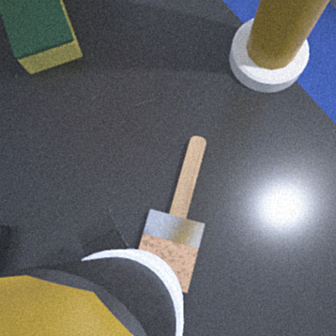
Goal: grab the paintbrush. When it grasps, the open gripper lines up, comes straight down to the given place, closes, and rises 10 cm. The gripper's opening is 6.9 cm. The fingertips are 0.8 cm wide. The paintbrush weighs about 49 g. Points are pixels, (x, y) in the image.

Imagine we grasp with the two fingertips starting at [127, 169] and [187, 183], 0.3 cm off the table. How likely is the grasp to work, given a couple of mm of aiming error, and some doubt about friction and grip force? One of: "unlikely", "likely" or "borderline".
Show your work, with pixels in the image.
Way in: a finger hits the paintbrush at [188, 178].
Answer: unlikely
